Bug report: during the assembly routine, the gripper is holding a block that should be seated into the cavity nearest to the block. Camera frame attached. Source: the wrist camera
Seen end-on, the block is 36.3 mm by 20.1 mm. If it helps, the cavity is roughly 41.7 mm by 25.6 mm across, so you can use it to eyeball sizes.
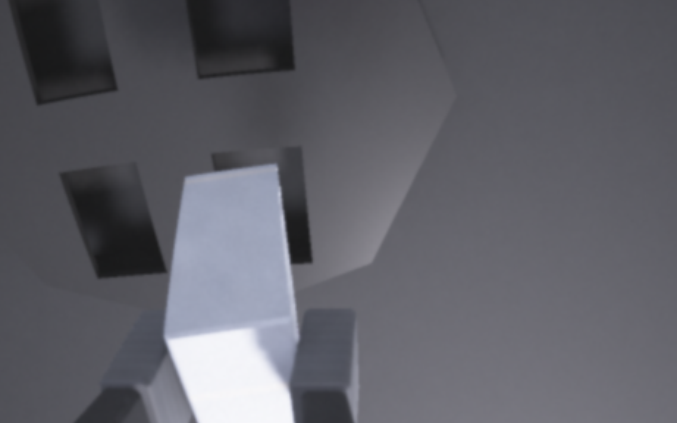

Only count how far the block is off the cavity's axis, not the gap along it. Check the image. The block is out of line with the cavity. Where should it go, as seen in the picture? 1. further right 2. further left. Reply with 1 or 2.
1
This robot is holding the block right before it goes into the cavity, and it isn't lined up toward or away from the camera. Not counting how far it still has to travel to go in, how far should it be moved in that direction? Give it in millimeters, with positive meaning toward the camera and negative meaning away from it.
-15.5 mm
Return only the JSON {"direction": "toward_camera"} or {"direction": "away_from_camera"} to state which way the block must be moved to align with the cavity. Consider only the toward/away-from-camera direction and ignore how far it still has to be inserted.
{"direction": "away_from_camera"}
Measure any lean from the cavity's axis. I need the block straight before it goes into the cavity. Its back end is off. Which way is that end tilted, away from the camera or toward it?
Toward the camera.
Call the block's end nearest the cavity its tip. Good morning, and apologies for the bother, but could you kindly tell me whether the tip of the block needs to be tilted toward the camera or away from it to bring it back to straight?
Toward
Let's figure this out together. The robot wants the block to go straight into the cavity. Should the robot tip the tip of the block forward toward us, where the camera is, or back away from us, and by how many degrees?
Forward toward us, 2.1 degrees.
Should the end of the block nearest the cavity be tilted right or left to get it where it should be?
right
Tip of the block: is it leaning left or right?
Left.
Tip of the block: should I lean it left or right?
Right.
